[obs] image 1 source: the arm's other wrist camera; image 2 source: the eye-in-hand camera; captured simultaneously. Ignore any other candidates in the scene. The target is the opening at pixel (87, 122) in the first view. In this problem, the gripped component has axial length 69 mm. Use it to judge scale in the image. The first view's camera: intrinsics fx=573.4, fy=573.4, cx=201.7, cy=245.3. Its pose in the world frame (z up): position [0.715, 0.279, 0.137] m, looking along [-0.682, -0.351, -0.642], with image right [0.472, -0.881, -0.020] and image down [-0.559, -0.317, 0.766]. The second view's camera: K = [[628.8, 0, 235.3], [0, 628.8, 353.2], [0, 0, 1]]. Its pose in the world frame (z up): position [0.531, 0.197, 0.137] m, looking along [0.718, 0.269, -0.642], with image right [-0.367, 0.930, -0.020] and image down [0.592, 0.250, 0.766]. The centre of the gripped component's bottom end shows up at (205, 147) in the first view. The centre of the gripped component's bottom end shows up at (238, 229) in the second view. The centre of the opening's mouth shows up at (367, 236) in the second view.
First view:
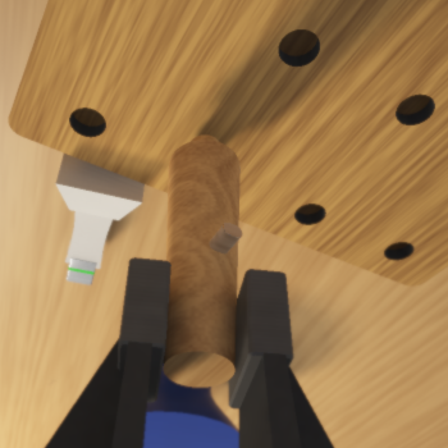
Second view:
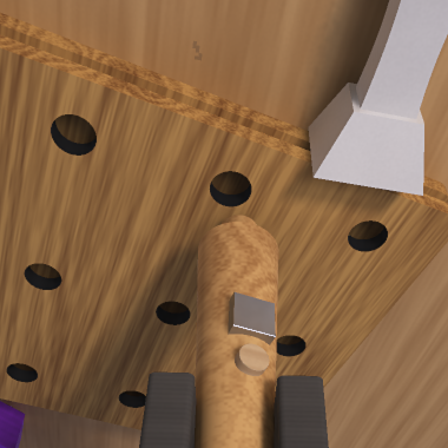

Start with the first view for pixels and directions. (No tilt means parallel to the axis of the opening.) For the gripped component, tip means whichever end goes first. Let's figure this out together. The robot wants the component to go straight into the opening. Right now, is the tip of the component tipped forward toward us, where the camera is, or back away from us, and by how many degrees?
Back away from us, 1.5 degrees.
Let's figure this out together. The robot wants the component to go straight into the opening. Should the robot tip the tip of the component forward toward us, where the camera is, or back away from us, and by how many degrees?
Forward toward us, 1.5 degrees.
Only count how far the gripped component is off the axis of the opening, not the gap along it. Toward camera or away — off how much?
1.2 mm away from the camera.
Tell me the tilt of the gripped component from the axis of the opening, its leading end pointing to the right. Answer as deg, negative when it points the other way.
0.3
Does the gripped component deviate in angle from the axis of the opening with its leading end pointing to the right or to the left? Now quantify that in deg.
0.3° right
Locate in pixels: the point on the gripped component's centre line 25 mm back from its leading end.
(203, 212)
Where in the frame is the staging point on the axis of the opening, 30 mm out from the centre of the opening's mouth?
(68, 203)
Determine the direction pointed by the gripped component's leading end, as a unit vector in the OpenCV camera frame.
[0.02, -0.75, 0.66]
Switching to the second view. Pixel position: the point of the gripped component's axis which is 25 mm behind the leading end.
(237, 304)
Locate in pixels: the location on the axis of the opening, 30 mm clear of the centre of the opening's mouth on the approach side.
(383, 325)
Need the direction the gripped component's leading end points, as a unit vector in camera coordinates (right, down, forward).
[0.02, -0.78, 0.62]
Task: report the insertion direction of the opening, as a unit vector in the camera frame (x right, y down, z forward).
[0.02, -0.77, 0.64]
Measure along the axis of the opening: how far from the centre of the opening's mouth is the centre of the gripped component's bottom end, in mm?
1.6 mm
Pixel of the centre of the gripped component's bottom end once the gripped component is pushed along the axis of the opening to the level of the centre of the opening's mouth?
(238, 225)
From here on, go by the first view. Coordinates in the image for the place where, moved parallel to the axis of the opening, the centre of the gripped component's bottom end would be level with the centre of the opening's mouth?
(205, 144)
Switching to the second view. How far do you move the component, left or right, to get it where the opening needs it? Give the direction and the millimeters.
31.4 mm right
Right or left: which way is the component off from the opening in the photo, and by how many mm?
Left, 31.4 mm
